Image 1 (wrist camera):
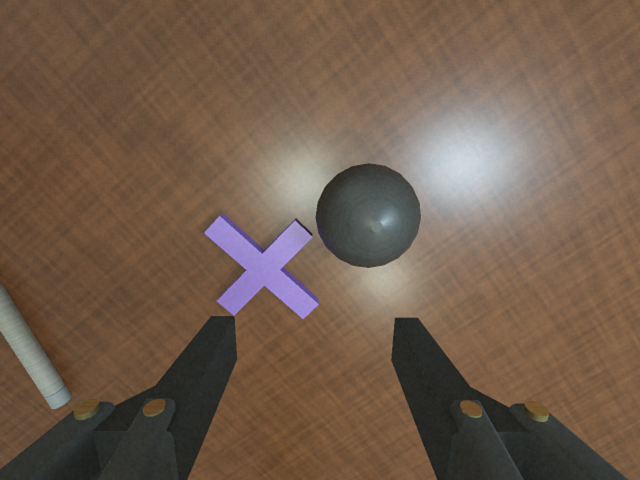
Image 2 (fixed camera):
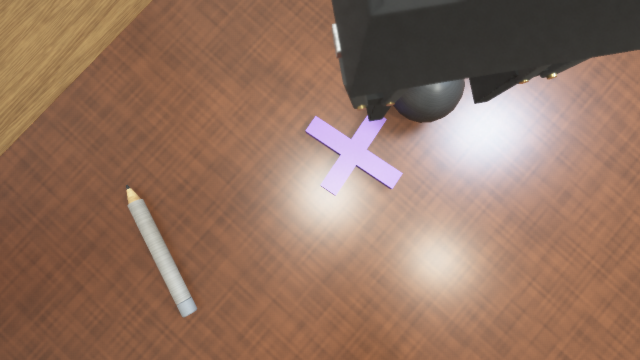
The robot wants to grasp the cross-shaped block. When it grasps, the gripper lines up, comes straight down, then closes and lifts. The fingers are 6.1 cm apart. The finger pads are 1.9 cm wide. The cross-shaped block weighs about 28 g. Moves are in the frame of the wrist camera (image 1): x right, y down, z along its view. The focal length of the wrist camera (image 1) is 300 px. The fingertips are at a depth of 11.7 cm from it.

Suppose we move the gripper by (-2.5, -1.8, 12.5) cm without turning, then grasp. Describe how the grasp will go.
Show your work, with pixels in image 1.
Open fingertips: (247, 265) and (323, 265)
Their height above the table: -0.4 cm
Way in: a finger hits the cross-shaped block at (233, 283).
Answer: A finger hits the cross-shaped block on the way in.

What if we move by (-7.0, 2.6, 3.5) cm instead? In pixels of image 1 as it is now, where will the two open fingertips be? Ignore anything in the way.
(117, 367) and (238, 368)

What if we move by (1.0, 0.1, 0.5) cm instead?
(264, 338) and (415, 339)
